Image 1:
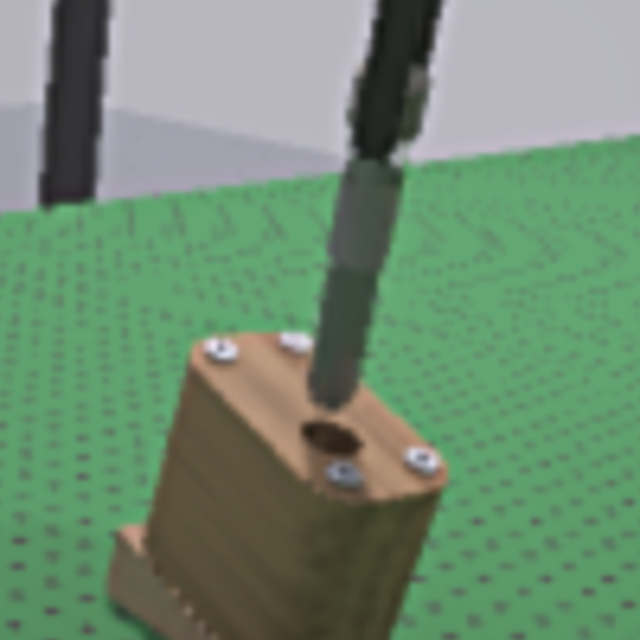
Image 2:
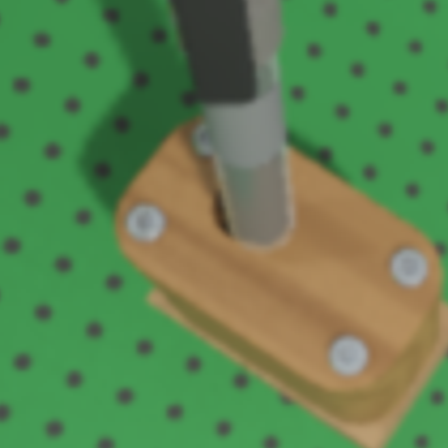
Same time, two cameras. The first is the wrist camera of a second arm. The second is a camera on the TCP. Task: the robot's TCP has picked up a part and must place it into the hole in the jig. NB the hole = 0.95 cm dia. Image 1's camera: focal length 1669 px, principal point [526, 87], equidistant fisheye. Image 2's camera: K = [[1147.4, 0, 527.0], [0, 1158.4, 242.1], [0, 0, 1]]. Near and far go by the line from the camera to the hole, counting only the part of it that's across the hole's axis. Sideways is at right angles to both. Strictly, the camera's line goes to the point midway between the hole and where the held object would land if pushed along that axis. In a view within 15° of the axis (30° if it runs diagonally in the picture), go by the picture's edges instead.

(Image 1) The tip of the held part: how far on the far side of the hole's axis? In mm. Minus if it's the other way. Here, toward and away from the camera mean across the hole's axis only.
+4.6
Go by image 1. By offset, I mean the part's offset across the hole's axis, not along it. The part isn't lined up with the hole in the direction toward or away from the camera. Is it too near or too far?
Too far
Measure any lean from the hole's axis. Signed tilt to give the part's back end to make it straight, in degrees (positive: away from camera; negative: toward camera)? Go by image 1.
+7°
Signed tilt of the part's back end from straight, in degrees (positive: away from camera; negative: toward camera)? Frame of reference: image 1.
-7°
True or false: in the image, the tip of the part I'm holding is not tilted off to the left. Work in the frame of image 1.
True
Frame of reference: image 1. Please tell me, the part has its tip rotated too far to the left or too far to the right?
Too far to the right.
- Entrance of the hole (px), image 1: [332, 438]
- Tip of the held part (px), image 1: [327, 408]
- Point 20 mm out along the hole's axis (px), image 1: [368, 322]
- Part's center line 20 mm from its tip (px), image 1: [348, 298]
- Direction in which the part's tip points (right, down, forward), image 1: [-0.21, 0.89, 0.41]
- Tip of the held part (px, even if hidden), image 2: [264, 233]
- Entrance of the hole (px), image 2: [246, 208]
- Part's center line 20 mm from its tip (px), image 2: [252, 164]
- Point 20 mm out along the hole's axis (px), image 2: [221, 158]
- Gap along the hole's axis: 1.9 mm
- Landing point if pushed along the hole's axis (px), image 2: [266, 236]
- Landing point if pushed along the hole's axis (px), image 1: [324, 419]
